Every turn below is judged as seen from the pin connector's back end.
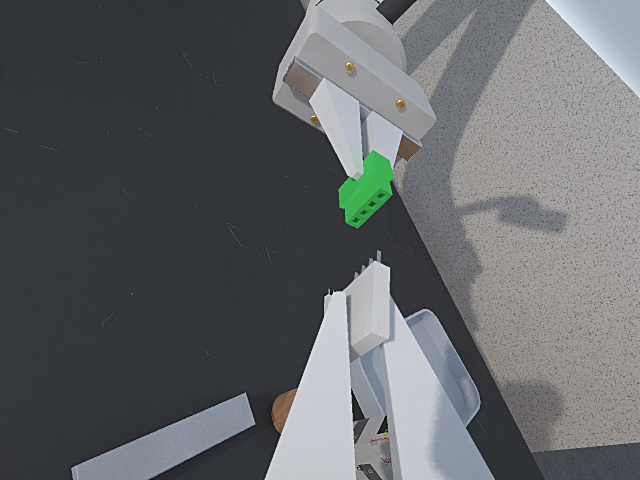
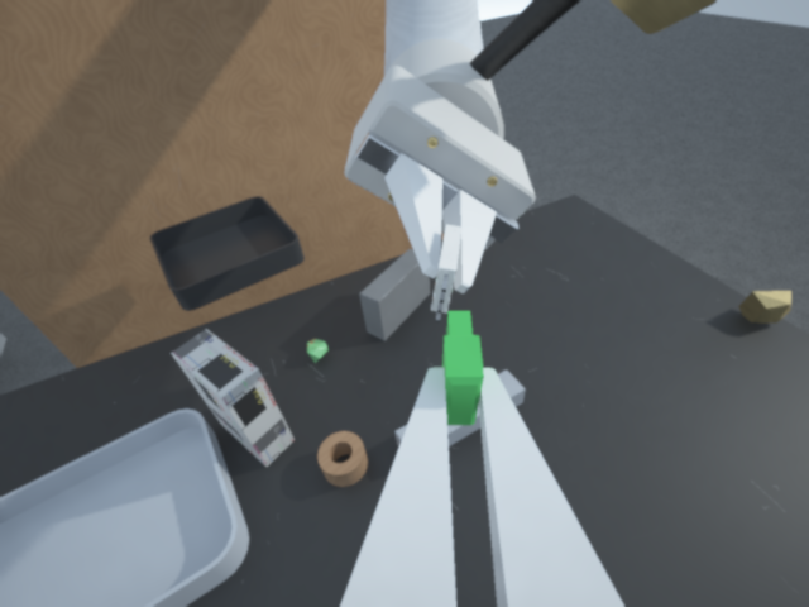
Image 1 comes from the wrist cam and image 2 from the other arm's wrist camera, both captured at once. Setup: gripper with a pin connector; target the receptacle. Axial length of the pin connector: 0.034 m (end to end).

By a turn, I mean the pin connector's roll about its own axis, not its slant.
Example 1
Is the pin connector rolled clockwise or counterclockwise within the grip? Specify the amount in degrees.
Clockwise, 29°
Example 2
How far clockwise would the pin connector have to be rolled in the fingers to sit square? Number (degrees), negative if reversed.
-29
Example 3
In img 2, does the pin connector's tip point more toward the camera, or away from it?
Toward
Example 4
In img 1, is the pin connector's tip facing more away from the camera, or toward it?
Away
